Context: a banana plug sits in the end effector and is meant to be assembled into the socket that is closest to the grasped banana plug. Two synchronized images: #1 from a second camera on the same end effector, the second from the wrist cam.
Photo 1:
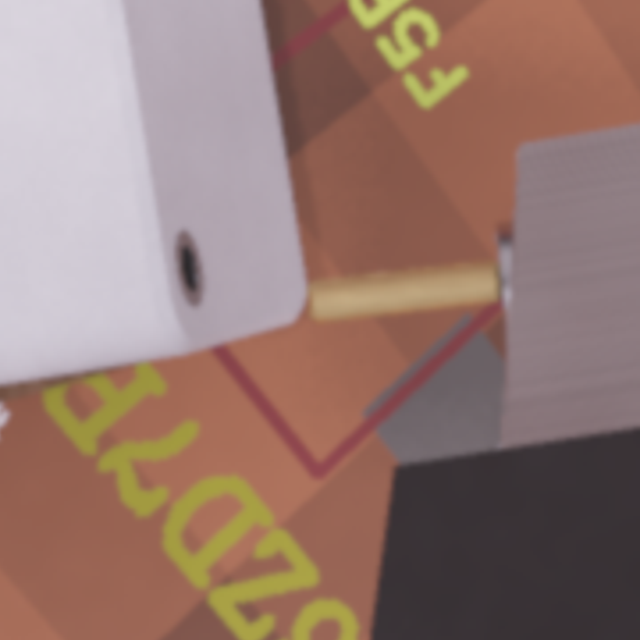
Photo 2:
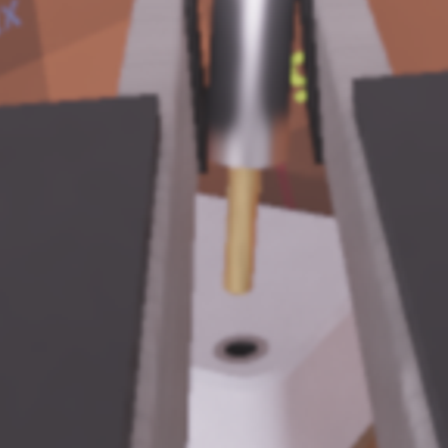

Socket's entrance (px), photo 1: (189,268)
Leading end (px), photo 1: (308,302)
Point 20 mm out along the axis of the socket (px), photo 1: (388,235)
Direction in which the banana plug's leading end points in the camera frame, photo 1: [-0.99, 0.11, -0.10]
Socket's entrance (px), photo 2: (241,349)
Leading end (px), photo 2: (237,291)
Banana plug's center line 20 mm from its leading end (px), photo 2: (246,139)
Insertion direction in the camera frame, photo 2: [0.07, 0.97, 0.23]
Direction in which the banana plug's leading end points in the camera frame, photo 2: [-0.06, 0.99, 0.12]
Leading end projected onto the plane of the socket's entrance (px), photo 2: (245,384)
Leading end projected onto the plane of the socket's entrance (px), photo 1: (171,325)
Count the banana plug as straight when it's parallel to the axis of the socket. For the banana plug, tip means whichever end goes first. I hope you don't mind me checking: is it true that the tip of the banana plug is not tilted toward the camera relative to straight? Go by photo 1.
No
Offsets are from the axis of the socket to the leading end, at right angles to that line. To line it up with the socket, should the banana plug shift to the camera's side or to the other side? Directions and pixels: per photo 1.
the other side
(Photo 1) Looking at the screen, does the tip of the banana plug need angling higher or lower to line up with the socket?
Lower
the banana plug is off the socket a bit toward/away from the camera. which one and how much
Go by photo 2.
toward, 9 mm
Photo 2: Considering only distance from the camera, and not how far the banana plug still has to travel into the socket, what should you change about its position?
Move it farther from the camera
